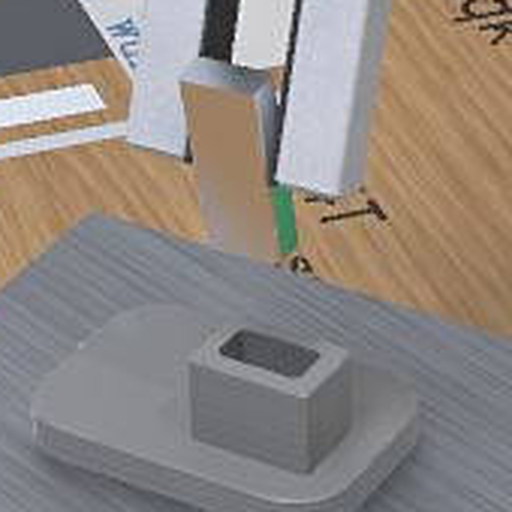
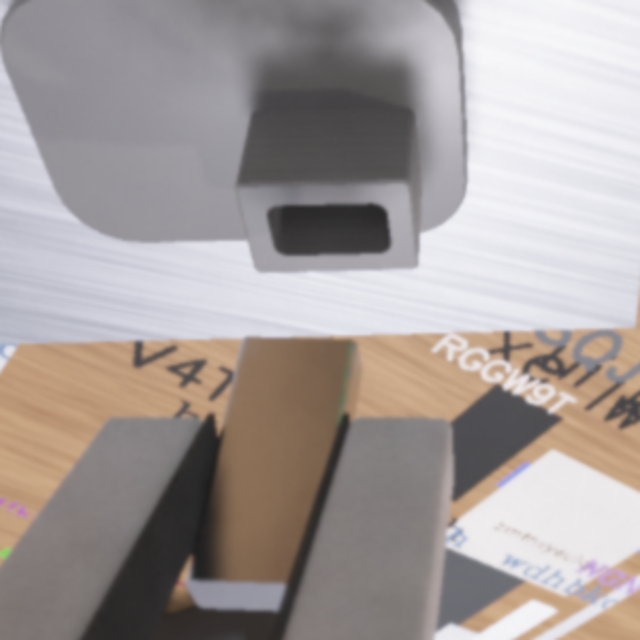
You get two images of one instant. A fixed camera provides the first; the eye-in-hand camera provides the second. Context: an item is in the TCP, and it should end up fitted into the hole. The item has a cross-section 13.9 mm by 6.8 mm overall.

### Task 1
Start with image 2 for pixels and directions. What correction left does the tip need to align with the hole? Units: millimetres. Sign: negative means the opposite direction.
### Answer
-1.4

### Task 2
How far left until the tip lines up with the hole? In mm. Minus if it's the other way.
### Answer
-1.4

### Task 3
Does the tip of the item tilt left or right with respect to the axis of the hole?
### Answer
Right

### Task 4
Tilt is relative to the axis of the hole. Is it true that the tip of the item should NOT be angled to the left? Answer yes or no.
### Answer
no

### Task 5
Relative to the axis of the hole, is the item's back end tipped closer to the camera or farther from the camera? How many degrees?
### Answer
Farther, 7°

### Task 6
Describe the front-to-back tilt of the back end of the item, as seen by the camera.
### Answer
Leaning away from the camera

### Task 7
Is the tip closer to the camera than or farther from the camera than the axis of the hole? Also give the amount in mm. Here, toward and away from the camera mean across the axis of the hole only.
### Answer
Farther, 1.7 mm

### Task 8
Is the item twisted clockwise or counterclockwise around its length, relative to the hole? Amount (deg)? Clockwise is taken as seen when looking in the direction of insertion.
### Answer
0°

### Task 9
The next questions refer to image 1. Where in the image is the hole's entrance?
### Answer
(269, 353)

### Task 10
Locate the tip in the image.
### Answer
(253, 244)

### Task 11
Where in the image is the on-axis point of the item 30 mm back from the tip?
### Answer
(226, 85)

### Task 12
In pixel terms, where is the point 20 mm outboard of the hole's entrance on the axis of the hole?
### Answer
(267, 249)

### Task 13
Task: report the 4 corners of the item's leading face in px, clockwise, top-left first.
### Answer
(226, 223), (301, 241), (280, 265), (205, 247)

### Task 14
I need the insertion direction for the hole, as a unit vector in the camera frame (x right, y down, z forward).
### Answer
[-0.02, 0.79, 0.61]

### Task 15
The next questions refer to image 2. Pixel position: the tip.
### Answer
(303, 354)

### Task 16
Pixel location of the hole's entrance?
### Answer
(330, 230)

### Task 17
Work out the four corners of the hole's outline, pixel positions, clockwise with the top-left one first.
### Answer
(264, 205), (386, 202), (392, 253), (275, 256)

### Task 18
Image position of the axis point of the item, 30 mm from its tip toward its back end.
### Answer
(259, 582)

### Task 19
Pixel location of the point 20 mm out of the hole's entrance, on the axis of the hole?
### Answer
(316, 339)

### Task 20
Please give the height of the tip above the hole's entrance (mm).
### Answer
21.3 mm

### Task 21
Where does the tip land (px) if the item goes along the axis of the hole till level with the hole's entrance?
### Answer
(318, 238)

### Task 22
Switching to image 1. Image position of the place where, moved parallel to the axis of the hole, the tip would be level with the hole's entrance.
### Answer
(255, 354)
